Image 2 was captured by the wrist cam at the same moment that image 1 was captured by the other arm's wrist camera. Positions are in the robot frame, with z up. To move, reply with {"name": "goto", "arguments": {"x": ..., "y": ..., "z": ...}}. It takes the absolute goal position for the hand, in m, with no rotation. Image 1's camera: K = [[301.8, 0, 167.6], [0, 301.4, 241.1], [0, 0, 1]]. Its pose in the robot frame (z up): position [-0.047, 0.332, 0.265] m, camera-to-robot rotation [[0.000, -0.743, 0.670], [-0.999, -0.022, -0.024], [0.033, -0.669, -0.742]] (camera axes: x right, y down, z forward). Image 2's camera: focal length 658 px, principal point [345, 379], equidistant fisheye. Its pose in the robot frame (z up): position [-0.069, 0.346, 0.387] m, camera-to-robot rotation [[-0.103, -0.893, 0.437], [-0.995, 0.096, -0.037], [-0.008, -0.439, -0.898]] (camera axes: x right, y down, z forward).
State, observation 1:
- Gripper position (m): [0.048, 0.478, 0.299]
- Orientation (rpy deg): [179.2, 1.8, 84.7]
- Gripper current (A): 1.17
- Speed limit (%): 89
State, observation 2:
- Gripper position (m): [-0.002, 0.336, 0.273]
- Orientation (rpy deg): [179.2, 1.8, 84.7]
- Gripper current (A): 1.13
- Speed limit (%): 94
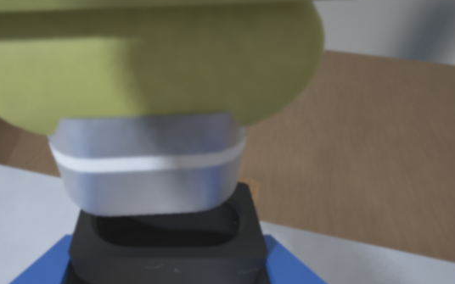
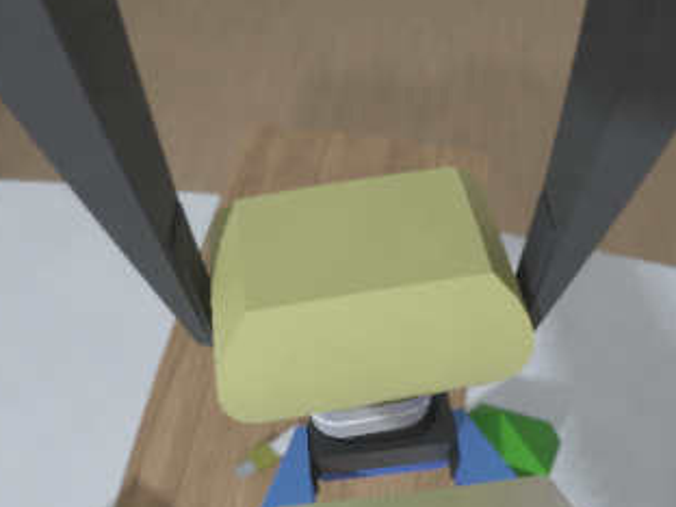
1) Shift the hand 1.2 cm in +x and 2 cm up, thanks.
{"name": "goto", "arguments": {"x": 0.010, "y": 0.336, "z": 0.293}}
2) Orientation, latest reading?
[179.2, 1.8, 84.7]
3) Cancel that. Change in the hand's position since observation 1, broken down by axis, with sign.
[-0.050, -0.142, -0.026]
